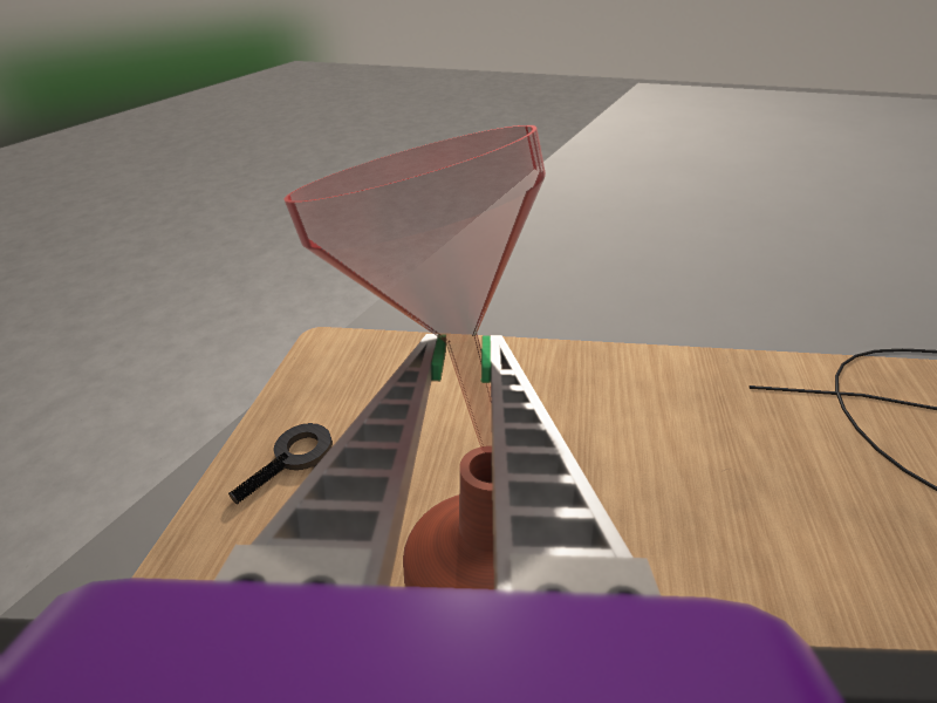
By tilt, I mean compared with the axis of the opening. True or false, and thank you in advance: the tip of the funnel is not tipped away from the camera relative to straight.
True
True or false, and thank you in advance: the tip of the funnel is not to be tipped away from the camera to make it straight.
False
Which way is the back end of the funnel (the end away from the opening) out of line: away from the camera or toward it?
Away from the camera
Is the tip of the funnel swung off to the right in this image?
Yes.
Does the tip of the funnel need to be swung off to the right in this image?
No.
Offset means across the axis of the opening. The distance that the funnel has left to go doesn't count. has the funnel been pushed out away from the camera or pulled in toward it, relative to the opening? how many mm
pulled in toward the camera, 2 mm
